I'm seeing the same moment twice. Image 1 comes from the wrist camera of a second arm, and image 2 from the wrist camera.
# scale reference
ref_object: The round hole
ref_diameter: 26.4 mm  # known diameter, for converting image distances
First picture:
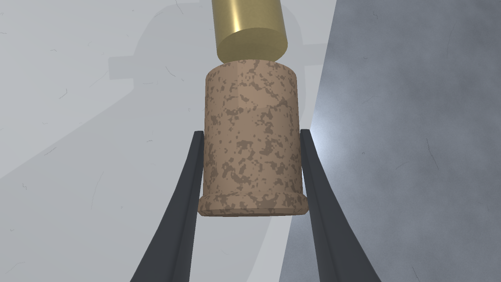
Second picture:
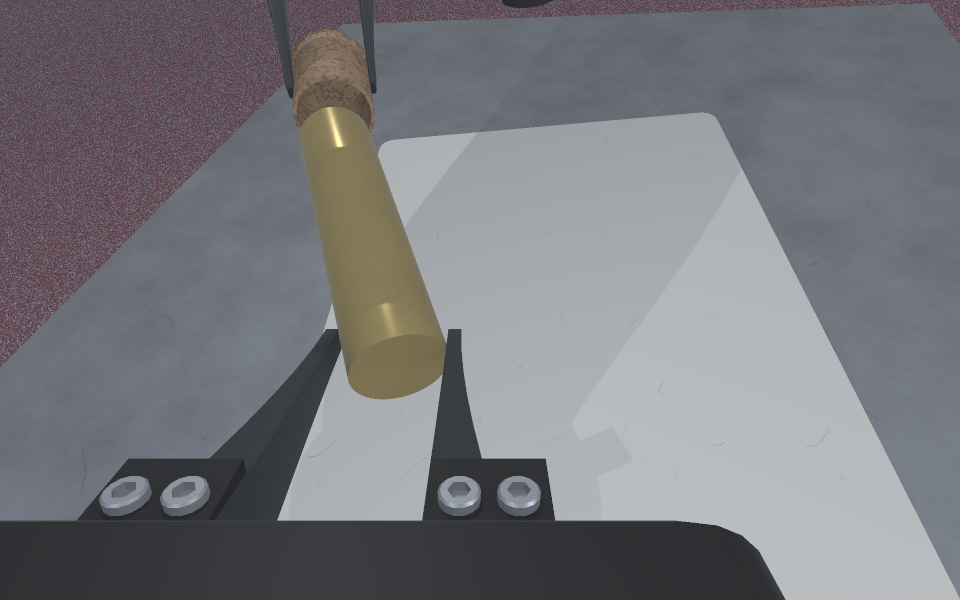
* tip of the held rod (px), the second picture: (335, 139)
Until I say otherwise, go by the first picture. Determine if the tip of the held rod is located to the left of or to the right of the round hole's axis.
right
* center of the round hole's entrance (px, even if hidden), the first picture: (251, 81)
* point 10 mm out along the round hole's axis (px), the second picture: (335, 128)
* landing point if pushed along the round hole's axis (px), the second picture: (334, 122)
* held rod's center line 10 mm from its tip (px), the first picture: (249, 25)
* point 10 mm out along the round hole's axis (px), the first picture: (250, 54)
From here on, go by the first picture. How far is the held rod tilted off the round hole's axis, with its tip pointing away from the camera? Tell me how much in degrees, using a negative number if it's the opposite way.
-3
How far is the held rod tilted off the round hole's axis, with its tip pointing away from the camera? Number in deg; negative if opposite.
-3
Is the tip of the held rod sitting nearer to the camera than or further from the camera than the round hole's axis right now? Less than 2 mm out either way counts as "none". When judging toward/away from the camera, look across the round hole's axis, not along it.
further
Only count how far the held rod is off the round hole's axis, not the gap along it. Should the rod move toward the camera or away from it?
toward
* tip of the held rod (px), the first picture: (252, 50)
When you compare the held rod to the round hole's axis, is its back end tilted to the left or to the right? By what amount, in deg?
6° left
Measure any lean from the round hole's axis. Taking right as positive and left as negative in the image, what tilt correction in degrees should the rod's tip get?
-6°
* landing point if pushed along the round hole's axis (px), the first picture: (253, 85)
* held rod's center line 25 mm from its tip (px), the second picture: (346, 179)
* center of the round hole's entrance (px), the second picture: (334, 115)
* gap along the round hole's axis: 12.8 mm
